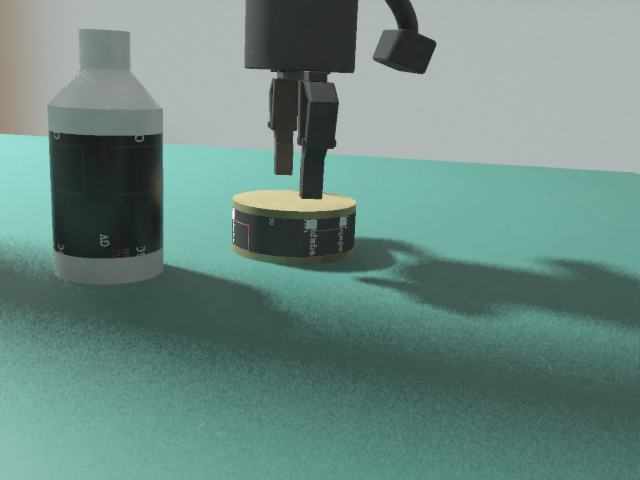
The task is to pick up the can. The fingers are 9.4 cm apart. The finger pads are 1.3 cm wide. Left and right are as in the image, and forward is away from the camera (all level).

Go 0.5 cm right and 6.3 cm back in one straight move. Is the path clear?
Yes
